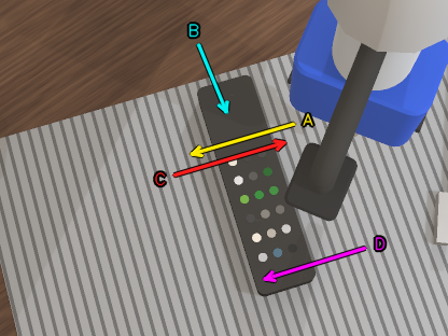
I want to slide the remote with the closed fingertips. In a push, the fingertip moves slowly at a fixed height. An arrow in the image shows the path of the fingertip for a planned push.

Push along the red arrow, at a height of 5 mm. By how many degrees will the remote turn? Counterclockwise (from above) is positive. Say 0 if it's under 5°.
-39
